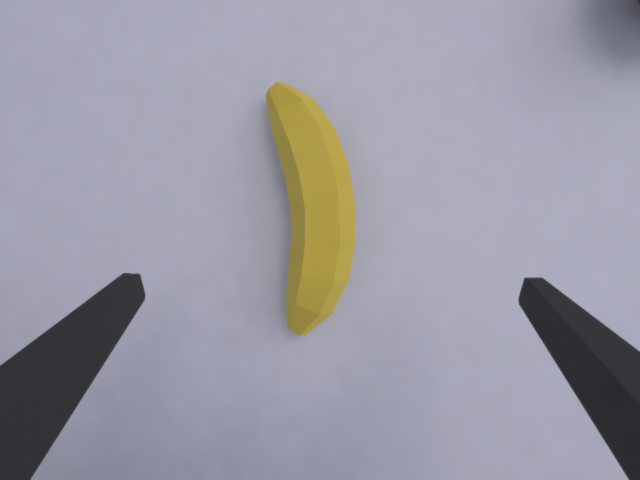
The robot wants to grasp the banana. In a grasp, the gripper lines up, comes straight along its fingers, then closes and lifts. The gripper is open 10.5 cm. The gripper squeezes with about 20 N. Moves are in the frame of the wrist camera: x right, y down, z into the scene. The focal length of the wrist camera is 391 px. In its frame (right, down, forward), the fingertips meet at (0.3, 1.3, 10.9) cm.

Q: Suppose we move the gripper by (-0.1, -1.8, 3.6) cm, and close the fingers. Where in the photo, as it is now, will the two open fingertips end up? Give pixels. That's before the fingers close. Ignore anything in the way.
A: (183, 226) and (467, 228)

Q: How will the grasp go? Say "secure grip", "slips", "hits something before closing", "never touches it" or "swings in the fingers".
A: never touches it

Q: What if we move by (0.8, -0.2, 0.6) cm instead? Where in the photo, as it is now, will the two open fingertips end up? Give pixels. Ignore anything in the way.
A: (179, 274) and (538, 278)

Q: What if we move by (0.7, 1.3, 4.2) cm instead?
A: (209, 304) and (483, 308)

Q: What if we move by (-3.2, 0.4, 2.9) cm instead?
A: (89, 287) and (386, 291)

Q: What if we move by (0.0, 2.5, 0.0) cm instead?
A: (142, 372) and (521, 378)

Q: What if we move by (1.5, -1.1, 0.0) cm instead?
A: (196, 246) and (576, 249)

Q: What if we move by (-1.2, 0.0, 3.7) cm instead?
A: (155, 273) and (436, 276)
